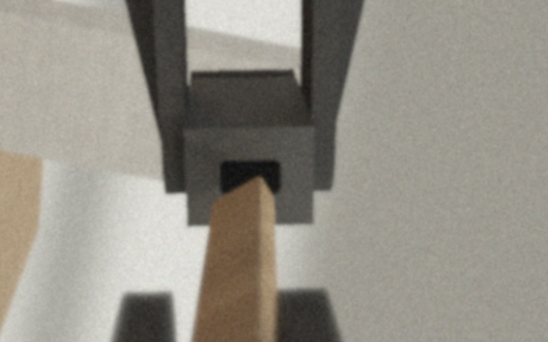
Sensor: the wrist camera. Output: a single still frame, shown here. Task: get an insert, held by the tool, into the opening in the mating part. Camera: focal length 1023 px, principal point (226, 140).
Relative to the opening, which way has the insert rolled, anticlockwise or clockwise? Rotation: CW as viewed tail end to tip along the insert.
anticlockwise

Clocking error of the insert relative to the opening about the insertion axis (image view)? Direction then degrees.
CCW 30 deg

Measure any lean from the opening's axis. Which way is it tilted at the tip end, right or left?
right

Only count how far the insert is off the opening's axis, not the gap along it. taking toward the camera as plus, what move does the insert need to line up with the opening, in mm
+1.7 mm

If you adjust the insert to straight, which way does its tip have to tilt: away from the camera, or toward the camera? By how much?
Toward the camera, 3 degrees

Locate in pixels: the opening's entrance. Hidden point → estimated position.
(249, 177)

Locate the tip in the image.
(243, 202)

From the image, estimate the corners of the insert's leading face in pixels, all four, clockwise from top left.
(211, 203), (260, 175), (275, 201), (226, 228)

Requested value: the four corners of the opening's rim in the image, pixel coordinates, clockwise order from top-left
(219, 161), (279, 160), (280, 193), (219, 194)

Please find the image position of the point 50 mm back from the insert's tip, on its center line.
(234, 335)

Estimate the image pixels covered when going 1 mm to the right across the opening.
6.3

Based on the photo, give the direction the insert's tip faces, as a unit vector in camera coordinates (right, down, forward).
[0.03, -0.22, 0.97]

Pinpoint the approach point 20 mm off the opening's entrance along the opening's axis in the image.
(254, 220)

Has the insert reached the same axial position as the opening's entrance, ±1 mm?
no

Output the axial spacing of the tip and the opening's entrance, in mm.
6.8 mm

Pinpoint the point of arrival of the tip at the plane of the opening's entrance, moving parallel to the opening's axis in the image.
(242, 188)
